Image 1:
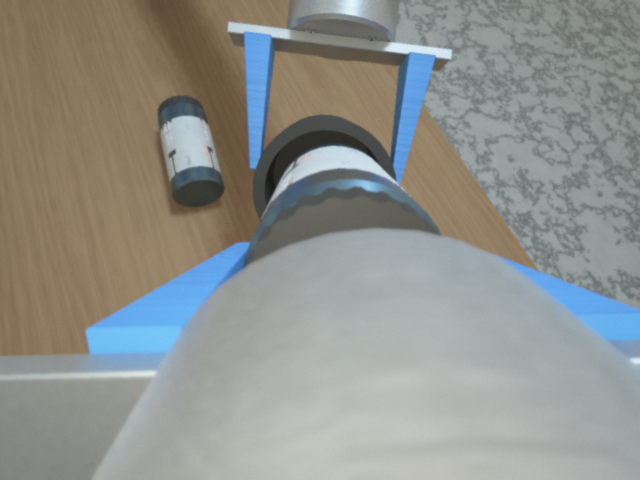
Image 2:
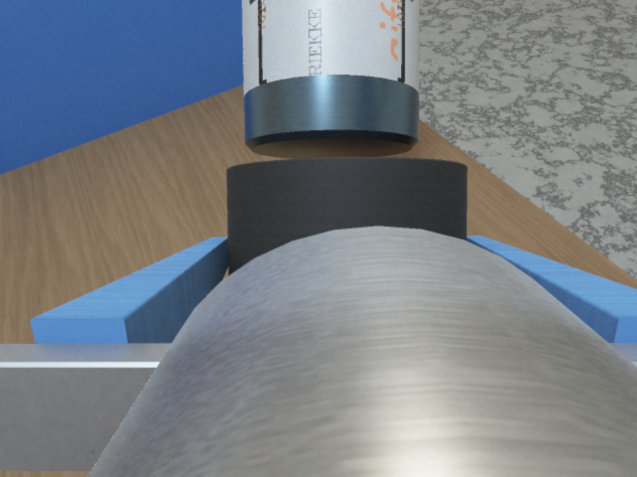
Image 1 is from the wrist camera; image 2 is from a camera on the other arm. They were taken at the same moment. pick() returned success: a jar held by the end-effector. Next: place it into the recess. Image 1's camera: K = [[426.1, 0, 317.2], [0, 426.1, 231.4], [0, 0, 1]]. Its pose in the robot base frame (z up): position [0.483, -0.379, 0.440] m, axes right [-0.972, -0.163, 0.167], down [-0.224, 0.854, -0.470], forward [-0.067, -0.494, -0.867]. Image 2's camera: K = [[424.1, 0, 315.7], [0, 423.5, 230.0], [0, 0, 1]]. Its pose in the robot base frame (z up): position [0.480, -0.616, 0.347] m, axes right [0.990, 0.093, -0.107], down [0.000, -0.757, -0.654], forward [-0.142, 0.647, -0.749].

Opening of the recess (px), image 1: (324, 192)
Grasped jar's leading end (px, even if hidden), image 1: (333, 199)
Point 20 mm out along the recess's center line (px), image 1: (325, 200)
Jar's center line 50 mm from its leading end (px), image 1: (337, 225)
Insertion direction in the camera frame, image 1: [0.00, -0.29, 0.96]
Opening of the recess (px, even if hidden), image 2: (344, 170)
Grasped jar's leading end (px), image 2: (331, 150)
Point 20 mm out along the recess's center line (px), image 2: (344, 109)
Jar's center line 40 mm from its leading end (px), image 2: (330, 28)
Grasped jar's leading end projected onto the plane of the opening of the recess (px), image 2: (331, 170)
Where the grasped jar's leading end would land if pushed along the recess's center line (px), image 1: (332, 196)
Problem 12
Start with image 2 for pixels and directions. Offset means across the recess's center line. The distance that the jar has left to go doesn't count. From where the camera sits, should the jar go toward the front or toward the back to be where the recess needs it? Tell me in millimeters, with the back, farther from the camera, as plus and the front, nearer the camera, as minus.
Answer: -1.8 mm
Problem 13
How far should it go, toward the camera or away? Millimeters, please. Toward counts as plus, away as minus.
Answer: +1.8 mm
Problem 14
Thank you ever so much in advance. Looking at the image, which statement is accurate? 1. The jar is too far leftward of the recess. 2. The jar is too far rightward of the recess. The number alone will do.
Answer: 1
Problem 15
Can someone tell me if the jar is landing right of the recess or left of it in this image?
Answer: It's landing left of it.
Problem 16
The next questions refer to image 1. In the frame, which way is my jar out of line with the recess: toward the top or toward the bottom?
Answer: bottom
